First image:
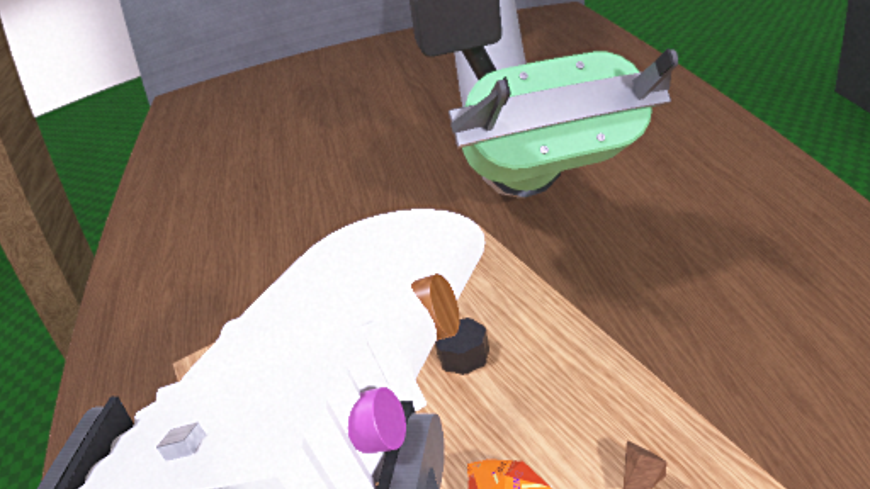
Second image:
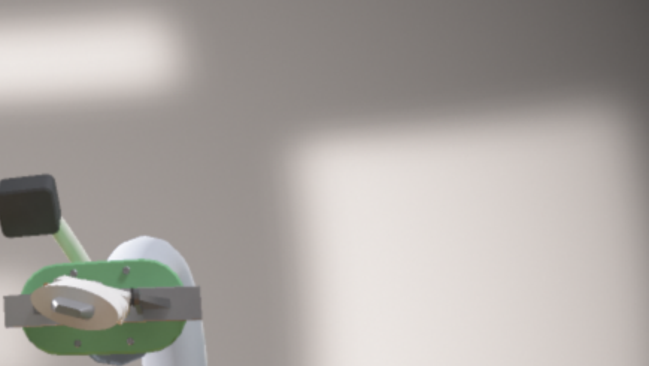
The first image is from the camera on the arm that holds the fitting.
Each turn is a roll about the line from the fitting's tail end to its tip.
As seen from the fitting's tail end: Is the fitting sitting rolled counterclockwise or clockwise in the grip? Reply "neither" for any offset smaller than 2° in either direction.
counterclockwise
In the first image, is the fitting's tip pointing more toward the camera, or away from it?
away
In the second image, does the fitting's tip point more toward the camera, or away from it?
toward
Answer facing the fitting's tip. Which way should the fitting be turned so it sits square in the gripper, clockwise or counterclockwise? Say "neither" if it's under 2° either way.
counterclockwise
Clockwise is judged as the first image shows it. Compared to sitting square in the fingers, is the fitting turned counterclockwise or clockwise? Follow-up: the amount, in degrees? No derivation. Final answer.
counterclockwise, 17°
